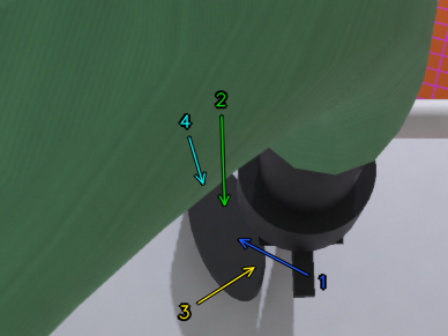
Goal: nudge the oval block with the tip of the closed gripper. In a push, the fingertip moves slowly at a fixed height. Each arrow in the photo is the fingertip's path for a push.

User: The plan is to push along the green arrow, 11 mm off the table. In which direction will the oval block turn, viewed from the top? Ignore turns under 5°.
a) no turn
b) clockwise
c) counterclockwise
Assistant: c
